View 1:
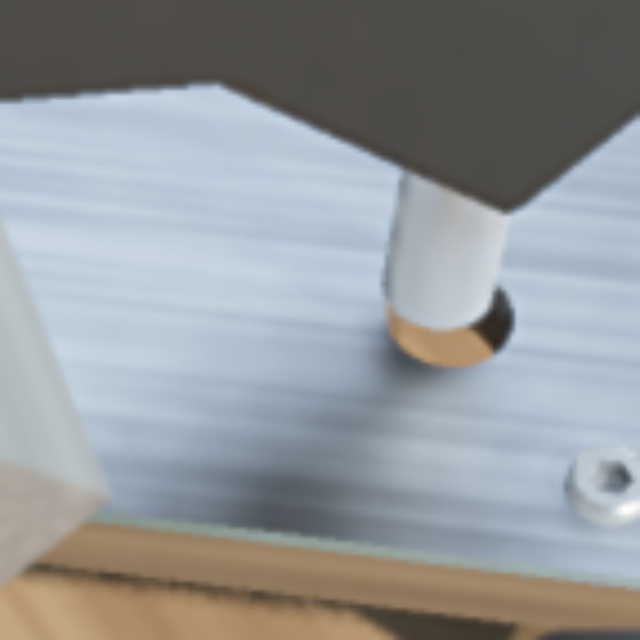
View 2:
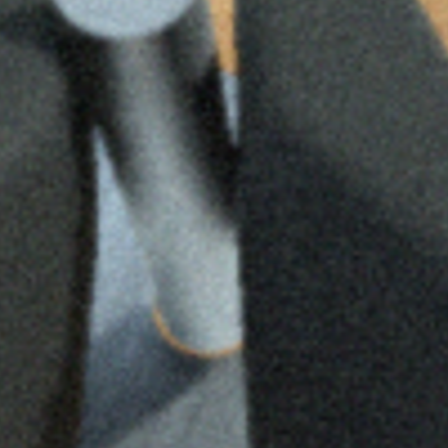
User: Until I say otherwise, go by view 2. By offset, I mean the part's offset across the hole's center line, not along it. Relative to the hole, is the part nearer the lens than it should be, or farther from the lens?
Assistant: Nearer
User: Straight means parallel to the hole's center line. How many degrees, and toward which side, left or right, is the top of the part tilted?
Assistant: 4.4 degrees, left
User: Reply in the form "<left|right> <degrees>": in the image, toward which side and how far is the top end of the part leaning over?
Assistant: left 4.4
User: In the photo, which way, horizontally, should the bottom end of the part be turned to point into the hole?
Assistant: Left
